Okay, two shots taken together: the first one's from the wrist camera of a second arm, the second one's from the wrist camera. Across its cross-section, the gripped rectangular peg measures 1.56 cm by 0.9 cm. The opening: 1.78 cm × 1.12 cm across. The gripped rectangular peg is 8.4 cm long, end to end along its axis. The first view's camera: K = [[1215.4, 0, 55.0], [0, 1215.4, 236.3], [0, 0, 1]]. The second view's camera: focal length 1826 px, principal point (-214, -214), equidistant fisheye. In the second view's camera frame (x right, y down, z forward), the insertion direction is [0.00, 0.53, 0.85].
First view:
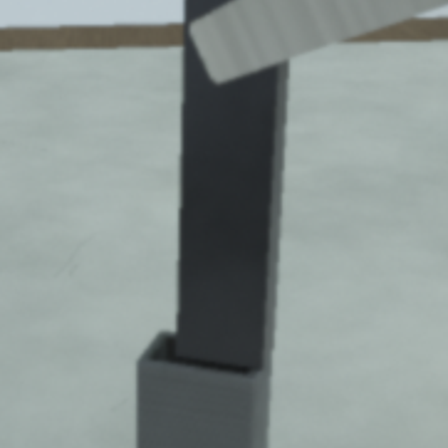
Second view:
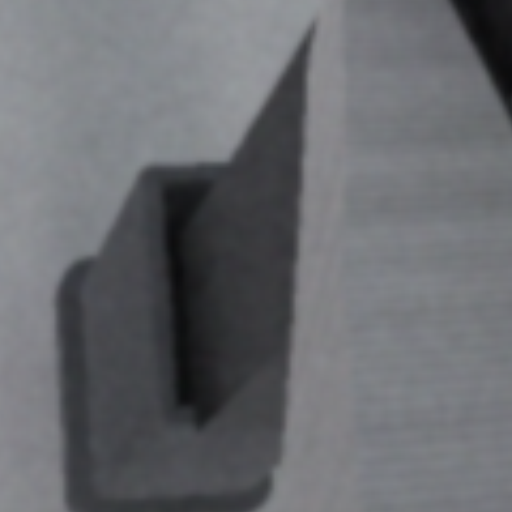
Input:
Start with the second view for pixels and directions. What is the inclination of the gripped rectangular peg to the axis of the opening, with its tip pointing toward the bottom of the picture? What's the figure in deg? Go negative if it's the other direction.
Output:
0
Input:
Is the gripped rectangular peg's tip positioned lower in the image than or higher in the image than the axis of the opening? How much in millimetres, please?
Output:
4 mm lower
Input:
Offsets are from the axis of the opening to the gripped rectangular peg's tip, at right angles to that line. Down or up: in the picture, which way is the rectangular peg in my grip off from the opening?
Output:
down
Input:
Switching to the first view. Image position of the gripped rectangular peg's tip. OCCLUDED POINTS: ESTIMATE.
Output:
(224, 355)
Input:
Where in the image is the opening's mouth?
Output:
(205, 353)
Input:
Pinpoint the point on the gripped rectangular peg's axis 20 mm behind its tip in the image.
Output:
(229, 250)
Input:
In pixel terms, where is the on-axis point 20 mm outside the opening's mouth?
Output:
(208, 248)
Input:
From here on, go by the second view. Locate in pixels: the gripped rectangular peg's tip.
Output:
(243, 334)
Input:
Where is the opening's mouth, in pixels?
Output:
(242, 289)
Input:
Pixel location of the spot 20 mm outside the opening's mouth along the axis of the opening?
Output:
(308, 204)
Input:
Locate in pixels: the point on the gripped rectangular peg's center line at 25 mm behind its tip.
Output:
(331, 232)
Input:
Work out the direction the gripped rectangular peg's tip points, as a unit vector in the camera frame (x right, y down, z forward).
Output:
[0.00, 0.53, 0.85]
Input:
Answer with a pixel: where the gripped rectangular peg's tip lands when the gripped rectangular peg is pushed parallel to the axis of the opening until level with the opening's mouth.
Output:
(242, 334)
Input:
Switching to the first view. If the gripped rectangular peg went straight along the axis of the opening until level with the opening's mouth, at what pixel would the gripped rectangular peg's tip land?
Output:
(224, 356)
